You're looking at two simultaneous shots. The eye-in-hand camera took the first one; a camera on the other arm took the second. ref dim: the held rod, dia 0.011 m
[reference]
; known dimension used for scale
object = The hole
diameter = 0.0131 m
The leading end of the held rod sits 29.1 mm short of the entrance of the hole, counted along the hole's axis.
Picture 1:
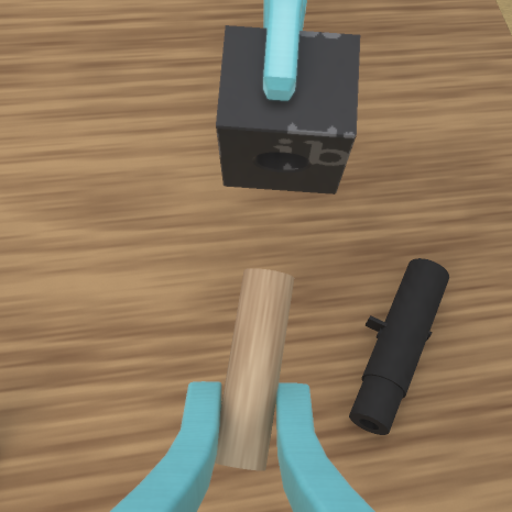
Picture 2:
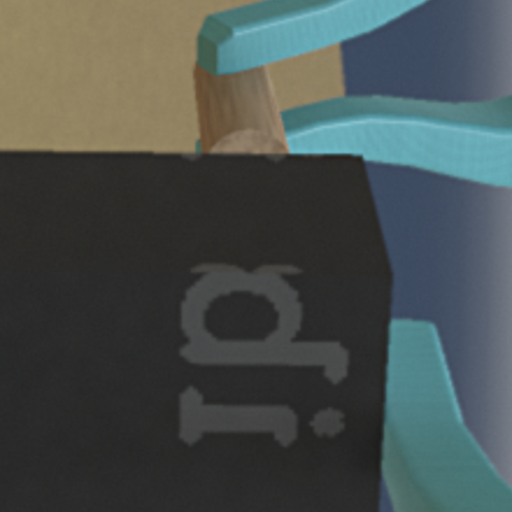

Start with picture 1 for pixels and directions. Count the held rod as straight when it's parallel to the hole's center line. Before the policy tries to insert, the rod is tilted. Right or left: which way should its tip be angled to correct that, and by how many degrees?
Left, 4.9 degrees

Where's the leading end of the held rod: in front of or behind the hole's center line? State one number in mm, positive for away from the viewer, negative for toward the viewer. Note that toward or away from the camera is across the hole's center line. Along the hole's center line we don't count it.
-9

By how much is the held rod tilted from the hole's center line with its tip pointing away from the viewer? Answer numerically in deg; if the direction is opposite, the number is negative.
-1.3

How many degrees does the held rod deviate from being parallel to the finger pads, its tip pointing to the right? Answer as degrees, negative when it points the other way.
8.0
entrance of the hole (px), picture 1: [281, 162]
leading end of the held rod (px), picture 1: [269, 274]
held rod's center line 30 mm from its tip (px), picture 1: [246, 416]
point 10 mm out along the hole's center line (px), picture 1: [279, 202]
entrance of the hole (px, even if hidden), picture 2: [175, 283]
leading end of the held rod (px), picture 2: [248, 172]
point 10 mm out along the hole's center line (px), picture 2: [175, 237]
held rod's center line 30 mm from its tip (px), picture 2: [234, 95]
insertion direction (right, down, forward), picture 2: [-0.01, 0.31, -0.95]
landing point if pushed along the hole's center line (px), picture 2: [260, 294]
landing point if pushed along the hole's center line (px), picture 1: [278, 148]
